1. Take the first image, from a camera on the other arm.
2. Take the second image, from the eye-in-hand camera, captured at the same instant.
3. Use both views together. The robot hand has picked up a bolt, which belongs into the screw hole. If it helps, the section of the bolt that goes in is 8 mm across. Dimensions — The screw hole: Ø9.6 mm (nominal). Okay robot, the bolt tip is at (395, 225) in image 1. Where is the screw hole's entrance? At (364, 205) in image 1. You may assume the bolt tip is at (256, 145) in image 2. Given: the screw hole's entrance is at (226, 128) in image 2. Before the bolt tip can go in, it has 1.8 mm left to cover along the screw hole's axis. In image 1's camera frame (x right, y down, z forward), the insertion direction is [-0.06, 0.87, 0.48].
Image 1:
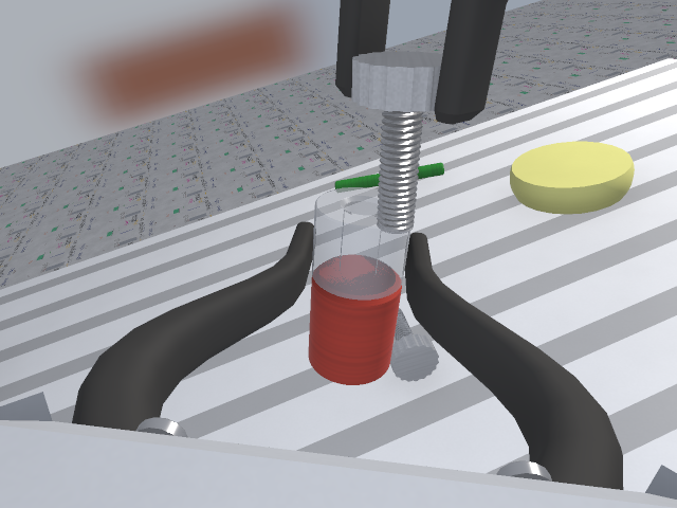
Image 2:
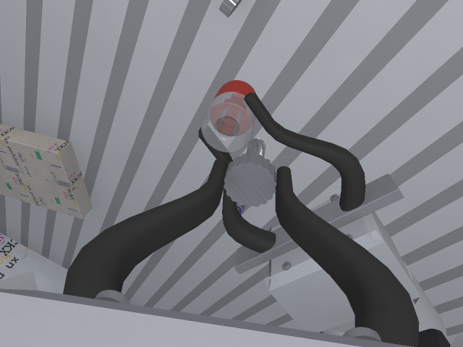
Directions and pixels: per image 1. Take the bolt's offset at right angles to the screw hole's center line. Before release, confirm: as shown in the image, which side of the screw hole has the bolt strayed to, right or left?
Right
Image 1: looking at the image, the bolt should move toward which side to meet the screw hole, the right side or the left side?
the left side
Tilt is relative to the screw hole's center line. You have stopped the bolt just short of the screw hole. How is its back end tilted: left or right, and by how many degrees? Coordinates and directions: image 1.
Left, 4°
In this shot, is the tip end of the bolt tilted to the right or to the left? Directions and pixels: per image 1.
It's tilted to the right.
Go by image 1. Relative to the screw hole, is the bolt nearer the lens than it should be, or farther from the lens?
Nearer
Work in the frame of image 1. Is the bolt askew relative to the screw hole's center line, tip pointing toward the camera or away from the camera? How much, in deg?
Away, 1°
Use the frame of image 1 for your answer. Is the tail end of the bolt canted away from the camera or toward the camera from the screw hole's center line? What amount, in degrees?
Toward, 1°
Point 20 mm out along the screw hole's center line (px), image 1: (372, 121)
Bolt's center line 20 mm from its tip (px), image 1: (401, 132)
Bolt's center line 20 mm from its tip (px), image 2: (252, 167)
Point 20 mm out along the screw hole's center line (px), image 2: (220, 145)
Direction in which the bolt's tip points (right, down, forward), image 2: [0.15, -0.50, 0.85]
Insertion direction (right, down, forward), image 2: [0.11, -0.45, 0.88]
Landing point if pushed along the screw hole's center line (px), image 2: (257, 144)
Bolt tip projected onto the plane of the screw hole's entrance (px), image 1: (394, 233)
